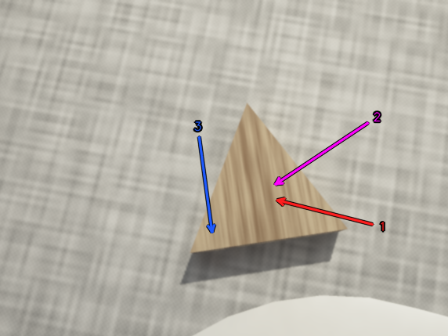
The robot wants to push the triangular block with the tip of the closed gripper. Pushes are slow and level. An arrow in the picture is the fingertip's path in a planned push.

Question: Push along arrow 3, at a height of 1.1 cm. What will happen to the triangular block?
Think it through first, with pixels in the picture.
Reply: The push goes from [199, 137] to [212, 231].
In the picture, it goes mostly down.
The center of mass is at [260, 195].
The push's line passes left of the center of mass.
Pushing down, left of the center of mass, turns it counterclockwise.
Answer: It slides, and turns counterclockwise by about 20° (seen from above).
